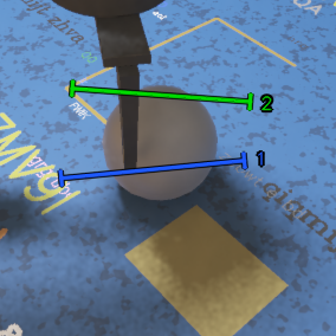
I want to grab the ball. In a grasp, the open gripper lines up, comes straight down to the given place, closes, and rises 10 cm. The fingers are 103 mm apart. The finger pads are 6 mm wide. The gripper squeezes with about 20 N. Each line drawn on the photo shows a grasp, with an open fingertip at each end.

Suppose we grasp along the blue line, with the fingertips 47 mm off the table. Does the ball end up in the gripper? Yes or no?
No
